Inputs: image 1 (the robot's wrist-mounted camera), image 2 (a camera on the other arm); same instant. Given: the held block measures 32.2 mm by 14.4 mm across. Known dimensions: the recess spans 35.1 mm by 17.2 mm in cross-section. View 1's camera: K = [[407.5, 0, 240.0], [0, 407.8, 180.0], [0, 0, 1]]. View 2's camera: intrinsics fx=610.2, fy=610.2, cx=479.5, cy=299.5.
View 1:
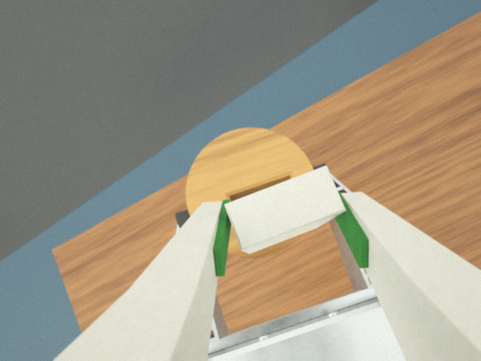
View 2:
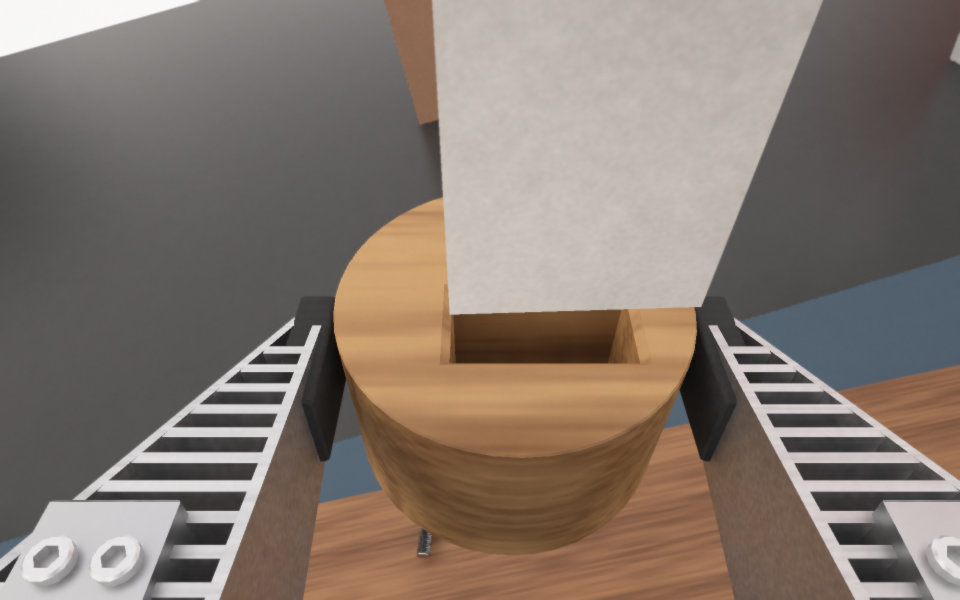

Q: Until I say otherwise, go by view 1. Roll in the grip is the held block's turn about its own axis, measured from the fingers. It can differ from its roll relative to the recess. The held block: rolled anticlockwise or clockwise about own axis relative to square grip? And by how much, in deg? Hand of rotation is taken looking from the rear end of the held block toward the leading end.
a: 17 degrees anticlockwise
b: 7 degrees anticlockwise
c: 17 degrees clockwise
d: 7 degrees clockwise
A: a

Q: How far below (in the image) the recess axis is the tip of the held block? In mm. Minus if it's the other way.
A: 16.5

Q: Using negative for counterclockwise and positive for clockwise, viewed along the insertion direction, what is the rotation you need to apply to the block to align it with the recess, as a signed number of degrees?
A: +2°
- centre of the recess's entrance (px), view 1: x=264, y=199
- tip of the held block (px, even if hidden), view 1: x=277, y=226
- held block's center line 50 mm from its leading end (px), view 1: x=281, y=214
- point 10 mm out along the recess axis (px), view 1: x=264, y=197
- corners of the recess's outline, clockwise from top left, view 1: x=228, y=195, x=290, y=174, x=301, y=204, x=238, y=225
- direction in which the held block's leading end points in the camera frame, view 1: [0.06, 0.19, 0.98]
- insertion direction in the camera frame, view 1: [0.06, 0.19, 0.98]
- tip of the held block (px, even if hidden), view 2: x=567, y=274
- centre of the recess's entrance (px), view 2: x=542, y=322
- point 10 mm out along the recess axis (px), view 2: x=546, y=285
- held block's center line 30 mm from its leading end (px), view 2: x=599, y=62
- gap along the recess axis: 30.0 mm
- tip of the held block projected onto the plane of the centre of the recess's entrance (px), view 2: x=549, y=398
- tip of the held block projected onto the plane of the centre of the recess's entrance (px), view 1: x=275, y=230

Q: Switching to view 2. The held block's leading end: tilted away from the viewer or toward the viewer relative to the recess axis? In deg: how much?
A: 0 degrees

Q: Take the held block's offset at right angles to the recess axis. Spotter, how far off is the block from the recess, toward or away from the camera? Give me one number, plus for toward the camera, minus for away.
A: +17.1 mm

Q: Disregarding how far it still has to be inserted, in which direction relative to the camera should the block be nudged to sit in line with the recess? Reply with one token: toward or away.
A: away
